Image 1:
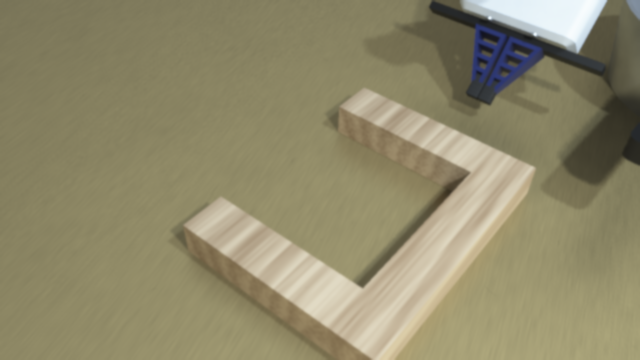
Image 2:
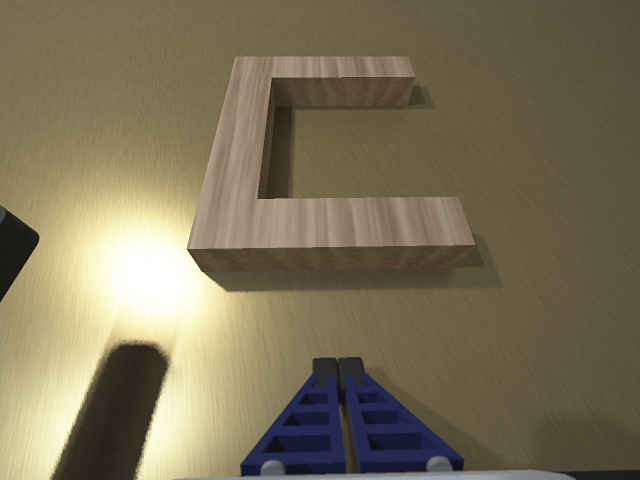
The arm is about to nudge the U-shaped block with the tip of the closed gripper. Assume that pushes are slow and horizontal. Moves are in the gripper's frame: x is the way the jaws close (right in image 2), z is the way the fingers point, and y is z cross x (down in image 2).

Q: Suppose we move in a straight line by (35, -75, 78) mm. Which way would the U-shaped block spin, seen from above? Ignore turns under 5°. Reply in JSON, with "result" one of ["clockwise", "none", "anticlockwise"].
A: {"result": "anticlockwise"}
